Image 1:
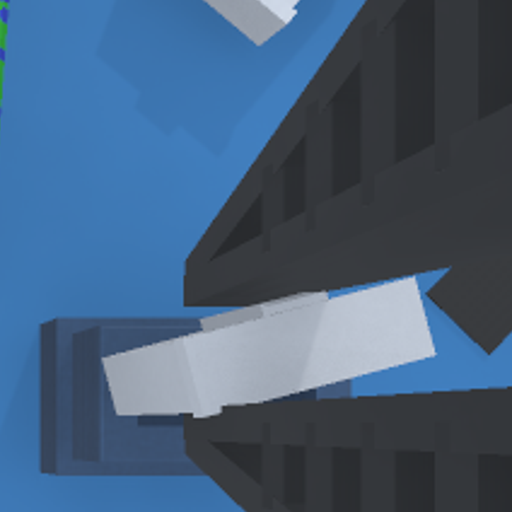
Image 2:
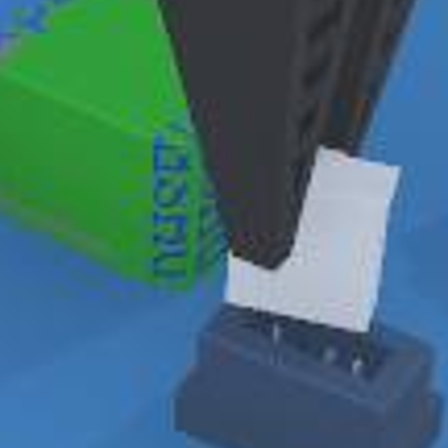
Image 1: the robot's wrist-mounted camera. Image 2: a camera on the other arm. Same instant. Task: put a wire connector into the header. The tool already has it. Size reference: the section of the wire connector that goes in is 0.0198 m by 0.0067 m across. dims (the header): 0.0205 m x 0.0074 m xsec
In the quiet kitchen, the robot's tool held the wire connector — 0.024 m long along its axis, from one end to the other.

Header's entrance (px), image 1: [226, 393]
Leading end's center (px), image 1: [193, 364]
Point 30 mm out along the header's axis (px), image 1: [391, 381]
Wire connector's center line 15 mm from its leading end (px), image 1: [258, 354]
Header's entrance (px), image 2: [317, 337]
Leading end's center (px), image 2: [301, 303]
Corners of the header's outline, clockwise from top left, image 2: [265, 294], [396, 350], [371, 381], [239, 324]
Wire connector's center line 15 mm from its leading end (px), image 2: [309, 220]
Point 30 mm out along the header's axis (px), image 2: [336, 164]
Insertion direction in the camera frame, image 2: [-0.03, 0.61, 0.79]
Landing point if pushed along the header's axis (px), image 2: [300, 311]
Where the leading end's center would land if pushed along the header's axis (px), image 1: [187, 365]
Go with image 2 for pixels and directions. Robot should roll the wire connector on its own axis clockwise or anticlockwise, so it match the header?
clockwise
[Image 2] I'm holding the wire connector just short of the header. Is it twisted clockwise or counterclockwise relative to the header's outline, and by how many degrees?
Counterclockwise, 15 degrees.
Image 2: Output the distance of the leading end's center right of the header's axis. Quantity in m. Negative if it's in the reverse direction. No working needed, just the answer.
-0.0027
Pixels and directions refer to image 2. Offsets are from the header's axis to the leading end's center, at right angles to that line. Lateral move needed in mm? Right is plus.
2.7 mm
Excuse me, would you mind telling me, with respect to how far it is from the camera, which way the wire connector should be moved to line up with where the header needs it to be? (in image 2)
Nearer the camera
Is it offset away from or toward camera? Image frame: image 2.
Away
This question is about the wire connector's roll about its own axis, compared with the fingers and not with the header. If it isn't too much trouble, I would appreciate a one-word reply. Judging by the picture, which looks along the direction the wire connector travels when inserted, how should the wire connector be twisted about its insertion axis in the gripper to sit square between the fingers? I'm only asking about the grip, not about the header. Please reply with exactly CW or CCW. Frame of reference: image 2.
CW
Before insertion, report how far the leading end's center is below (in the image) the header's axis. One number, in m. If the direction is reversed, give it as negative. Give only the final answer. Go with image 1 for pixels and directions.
-0.0038
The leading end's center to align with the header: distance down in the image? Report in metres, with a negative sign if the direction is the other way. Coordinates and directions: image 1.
0.0038
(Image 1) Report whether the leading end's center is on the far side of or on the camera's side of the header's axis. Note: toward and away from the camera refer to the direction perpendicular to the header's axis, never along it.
Camera's side
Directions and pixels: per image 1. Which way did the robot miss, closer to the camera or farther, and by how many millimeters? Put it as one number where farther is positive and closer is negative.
-4.1 mm
